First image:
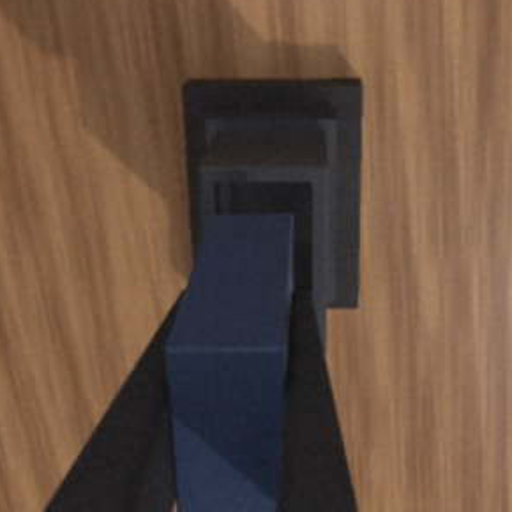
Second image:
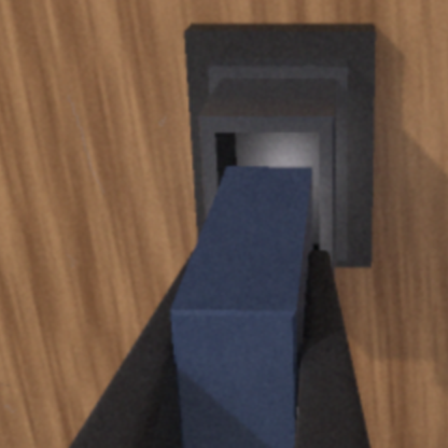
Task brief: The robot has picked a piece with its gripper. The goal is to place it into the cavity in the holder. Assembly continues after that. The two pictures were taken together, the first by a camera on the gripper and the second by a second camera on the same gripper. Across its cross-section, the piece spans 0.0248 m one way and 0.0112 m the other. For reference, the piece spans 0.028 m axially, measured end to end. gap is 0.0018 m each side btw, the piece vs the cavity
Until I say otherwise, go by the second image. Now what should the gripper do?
It's lined up and straight, so slide it straight in.

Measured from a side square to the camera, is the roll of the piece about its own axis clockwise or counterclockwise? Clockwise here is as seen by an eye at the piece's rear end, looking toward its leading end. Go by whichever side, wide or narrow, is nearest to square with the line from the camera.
Counterclockwise
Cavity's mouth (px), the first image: (265, 266)
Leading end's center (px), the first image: (254, 291)
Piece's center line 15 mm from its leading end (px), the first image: (243, 364)
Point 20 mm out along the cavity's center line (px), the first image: (252, 354)
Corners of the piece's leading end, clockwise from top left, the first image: (211, 213), (291, 212), (293, 364), (219, 365)
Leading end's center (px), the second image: (272, 248)
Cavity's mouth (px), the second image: (269, 222)
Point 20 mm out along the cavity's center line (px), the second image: (251, 316)
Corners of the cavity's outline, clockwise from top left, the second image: (214, 132), (319, 132), (320, 305), (224, 304)
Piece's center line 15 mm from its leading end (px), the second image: (257, 326)
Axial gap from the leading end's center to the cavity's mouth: 6.7 mm
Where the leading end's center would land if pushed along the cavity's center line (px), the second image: (277, 221)
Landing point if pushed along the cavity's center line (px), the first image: (258, 266)
